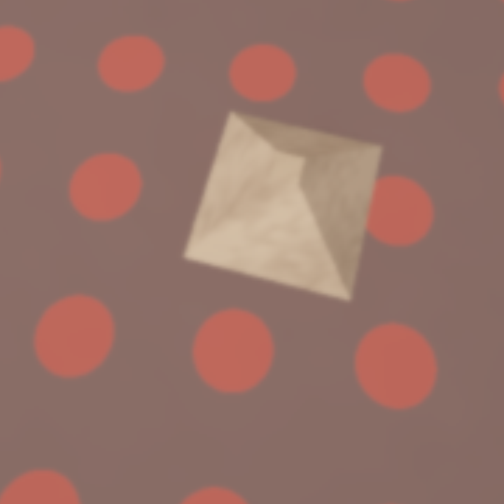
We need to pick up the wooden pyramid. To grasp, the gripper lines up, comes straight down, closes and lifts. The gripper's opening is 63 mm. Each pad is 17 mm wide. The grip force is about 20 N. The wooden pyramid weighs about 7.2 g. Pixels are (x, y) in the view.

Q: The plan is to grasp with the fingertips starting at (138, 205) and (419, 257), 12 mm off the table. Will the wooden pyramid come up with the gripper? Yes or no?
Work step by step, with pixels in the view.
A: Way in: clear.
The fingers overlap it by 8 mm from their tips.
They meet a corner or a slope.
That's too steep for friction to hold.
Answer: No
